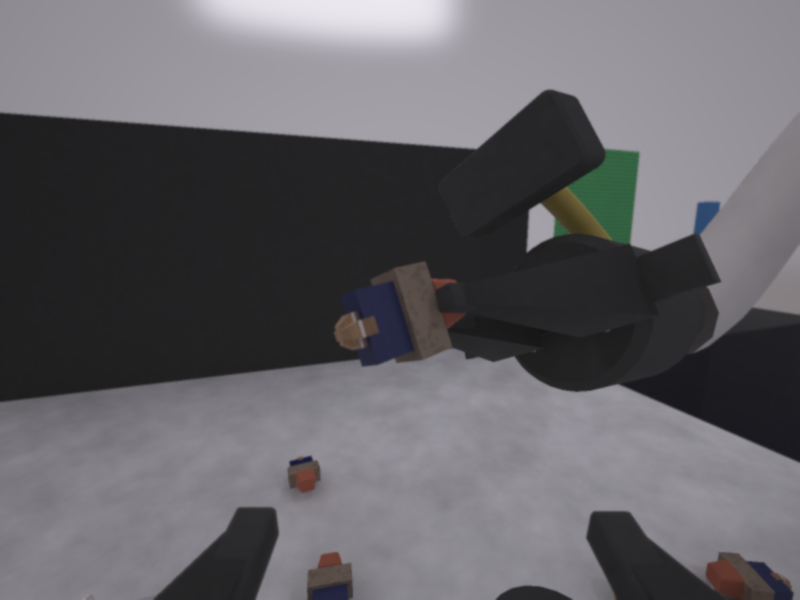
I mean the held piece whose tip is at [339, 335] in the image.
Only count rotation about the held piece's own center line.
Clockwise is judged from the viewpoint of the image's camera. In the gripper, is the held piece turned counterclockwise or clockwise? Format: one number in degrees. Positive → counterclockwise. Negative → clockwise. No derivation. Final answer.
-8

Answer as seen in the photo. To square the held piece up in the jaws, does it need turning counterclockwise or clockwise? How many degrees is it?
8 degrees counterclockwise
